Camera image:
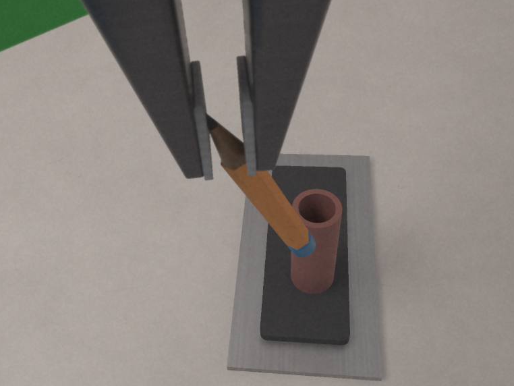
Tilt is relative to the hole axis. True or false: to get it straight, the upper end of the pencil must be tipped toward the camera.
False
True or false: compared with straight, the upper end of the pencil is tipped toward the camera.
True
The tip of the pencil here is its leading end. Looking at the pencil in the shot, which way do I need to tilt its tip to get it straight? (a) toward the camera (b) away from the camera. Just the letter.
a
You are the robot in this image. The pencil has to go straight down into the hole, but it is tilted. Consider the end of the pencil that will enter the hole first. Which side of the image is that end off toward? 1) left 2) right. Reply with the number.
2
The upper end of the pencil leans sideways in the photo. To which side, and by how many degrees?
Left, 15°
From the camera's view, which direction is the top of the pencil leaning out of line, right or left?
Left
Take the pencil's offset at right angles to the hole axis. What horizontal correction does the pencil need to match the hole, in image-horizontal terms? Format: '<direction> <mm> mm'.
right 3.8 mm
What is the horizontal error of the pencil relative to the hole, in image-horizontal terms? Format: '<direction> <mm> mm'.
left 3.8 mm
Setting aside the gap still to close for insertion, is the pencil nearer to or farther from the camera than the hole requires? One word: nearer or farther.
nearer
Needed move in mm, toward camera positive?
-18.0 mm
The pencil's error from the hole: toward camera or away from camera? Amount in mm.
Toward camera, 18.0 mm.
